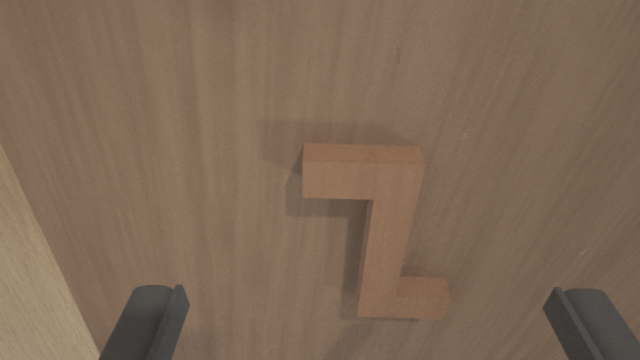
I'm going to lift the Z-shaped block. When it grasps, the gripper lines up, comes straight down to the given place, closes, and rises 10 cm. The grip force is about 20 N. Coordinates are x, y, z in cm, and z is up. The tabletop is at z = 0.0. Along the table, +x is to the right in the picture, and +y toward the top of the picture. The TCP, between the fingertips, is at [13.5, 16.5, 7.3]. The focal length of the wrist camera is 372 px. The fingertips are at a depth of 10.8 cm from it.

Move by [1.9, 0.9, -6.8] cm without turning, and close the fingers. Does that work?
No.
